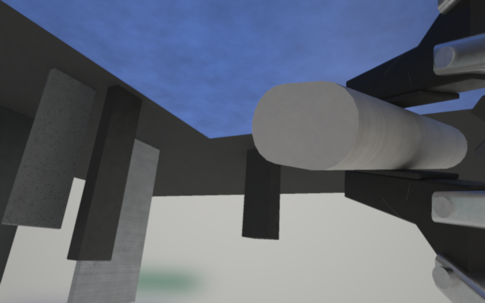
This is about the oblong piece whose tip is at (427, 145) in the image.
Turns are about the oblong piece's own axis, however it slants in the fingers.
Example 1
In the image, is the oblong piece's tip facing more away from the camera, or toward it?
away
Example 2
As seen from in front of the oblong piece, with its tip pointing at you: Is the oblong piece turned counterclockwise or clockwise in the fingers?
counterclockwise
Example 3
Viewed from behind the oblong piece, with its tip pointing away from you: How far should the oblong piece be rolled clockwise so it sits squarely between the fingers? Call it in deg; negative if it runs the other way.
-5
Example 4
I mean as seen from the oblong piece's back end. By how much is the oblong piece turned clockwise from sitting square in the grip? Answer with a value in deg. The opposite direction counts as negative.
5
